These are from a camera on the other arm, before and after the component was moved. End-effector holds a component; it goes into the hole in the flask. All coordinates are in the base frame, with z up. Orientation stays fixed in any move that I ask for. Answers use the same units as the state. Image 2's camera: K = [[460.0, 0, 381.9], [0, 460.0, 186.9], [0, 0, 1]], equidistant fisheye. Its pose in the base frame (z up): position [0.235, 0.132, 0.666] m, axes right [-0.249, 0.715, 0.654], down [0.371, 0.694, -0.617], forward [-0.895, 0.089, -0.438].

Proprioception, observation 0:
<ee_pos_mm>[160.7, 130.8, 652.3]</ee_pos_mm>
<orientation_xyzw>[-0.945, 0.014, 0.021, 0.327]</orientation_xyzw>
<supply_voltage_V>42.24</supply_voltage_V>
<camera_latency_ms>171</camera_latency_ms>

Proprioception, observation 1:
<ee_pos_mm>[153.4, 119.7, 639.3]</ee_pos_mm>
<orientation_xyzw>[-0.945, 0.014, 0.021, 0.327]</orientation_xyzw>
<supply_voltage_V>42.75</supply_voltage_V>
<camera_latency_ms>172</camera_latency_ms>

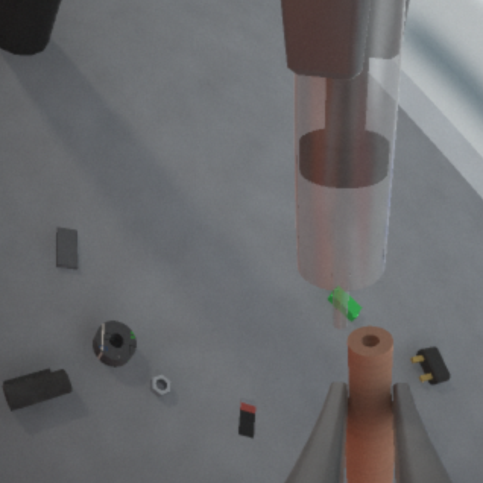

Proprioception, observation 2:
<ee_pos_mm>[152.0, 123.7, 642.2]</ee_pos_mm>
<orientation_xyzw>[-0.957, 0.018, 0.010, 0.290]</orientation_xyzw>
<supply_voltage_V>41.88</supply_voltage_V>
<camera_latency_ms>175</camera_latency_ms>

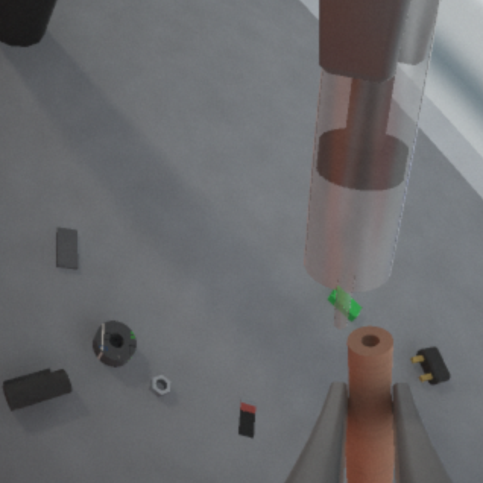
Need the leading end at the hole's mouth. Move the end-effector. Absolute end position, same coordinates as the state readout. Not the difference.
[151.6, 131.9, 644.5]
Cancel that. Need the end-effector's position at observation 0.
[160.7, 130.8, 652.3]
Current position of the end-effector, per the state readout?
[152.0, 123.7, 642.2]
